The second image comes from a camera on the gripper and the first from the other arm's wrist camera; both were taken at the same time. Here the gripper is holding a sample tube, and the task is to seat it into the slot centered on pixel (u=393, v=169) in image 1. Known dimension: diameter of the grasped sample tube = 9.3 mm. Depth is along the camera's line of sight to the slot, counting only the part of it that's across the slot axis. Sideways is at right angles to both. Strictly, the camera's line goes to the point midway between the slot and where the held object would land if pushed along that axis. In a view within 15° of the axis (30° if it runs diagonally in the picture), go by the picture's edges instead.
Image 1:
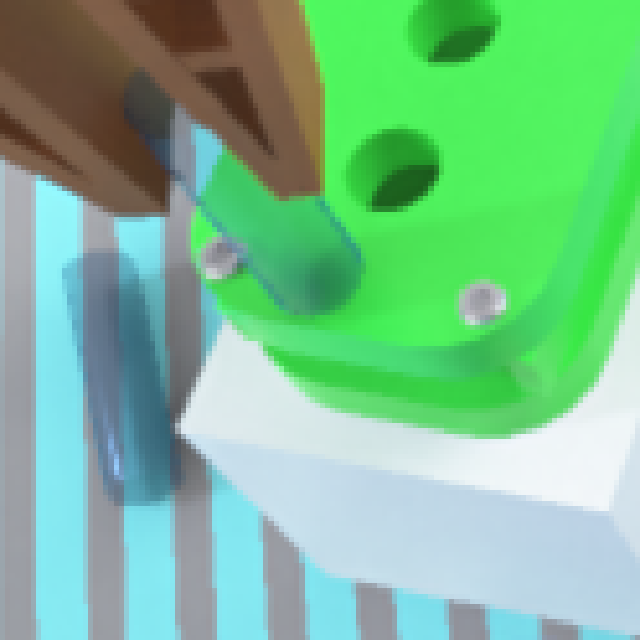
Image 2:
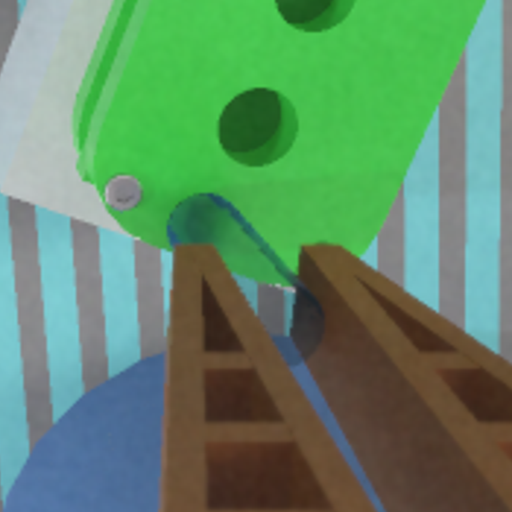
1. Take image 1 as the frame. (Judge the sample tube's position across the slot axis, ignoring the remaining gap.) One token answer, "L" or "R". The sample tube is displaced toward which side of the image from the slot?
L
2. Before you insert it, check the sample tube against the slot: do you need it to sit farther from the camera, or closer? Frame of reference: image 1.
Farther
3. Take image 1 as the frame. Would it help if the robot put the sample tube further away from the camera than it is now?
Yes
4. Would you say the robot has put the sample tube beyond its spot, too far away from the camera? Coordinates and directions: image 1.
No
